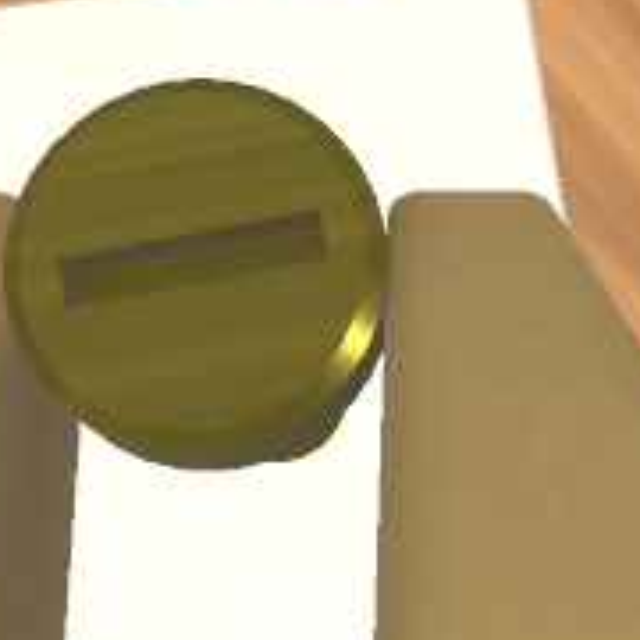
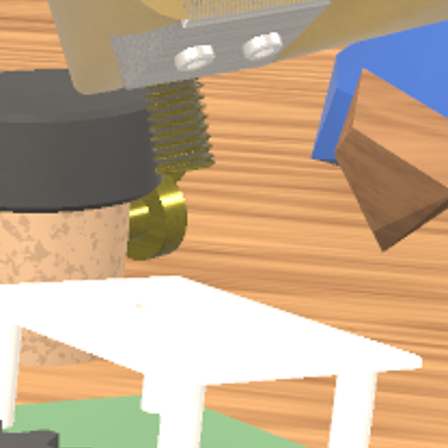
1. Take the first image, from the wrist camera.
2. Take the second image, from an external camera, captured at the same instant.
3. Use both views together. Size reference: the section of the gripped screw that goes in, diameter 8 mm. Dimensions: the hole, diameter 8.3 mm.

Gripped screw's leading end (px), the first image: (277, 391)
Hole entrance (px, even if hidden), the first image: (310, 256)
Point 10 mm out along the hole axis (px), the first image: (329, 245)
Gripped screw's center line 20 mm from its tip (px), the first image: (229, 316)
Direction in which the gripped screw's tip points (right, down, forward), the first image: [0.02, 0.20, 0.98]
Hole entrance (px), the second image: (165, 308)
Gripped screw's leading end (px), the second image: (185, 169)
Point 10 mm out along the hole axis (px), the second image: (173, 234)
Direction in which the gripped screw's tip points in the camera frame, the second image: [0.17, 0.97, 0.15]
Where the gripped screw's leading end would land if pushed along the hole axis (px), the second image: (169, 323)
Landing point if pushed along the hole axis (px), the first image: (246, 392)
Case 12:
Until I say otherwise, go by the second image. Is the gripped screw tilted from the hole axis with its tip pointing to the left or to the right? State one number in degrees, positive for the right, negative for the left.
15
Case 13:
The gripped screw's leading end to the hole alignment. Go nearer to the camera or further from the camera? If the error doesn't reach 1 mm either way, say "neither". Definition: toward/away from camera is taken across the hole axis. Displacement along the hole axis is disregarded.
Further
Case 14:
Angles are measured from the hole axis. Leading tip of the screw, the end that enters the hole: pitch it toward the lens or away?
Away
